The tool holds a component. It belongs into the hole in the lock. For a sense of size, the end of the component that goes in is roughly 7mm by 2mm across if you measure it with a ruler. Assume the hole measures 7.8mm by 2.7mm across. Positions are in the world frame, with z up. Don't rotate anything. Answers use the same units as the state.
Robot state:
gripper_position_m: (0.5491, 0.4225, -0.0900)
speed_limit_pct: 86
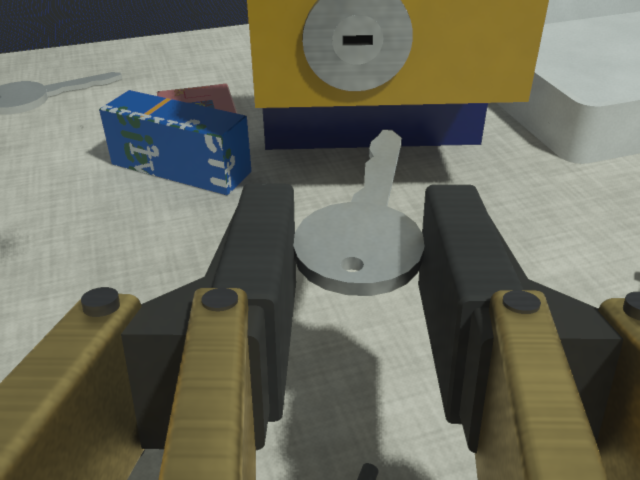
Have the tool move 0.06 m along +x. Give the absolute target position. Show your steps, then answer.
Now at (0.5491, 0.4225, -0.0900)
Move by (0.0600, 0.0000, 0.0000)
x: 0.5491 + 0.0600 = 0.6091
y: 0.4225 + 0.0000 = 0.4225
z: -0.0900 + 0.0000 = -0.0900
So: (0.6091, 0.4225, -0.0900)
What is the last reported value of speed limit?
86%
